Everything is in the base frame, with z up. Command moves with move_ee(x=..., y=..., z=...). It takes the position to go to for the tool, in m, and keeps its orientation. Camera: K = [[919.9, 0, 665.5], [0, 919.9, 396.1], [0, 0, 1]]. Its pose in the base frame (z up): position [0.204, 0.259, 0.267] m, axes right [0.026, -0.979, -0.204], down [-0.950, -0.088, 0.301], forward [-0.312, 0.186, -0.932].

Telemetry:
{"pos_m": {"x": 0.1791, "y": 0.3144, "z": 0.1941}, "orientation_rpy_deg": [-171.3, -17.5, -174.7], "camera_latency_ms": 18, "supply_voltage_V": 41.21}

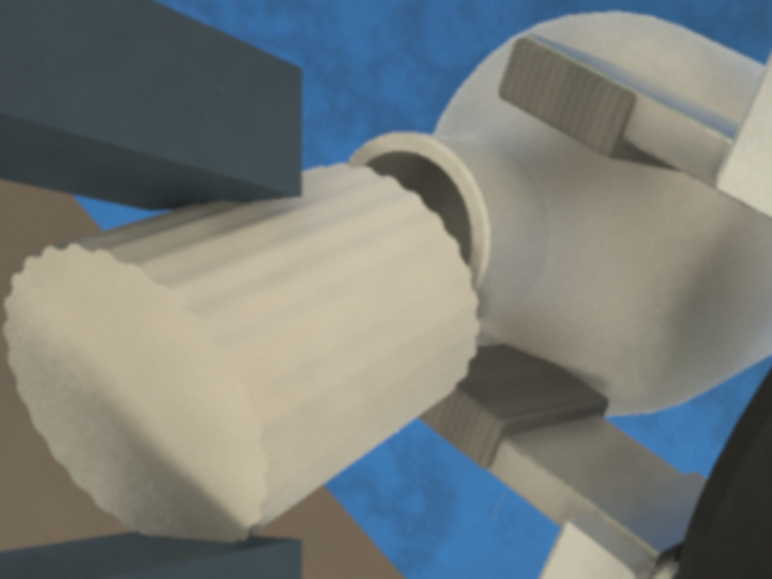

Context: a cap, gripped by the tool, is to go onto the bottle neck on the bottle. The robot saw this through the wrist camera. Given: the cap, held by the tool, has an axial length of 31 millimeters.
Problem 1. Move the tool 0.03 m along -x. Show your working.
Now at {"x": 0.1791, "y": 0.3144, "z": 0.1941}
Move by {"x": -0.0300, "y": 0.0000, "z": 0.0000}
x: 0.1791 - 0.0300 = 0.1491
y: 0.3144 + 0.0000 = 0.3144
z: 0.1941 + 0.0000 = 0.1941
=> move_ee(x=0.1491, y=0.3144, z=0.1941)

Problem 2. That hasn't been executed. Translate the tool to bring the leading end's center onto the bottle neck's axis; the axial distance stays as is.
move_ee(x=0.1853, y=0.3144, z=0.1935)
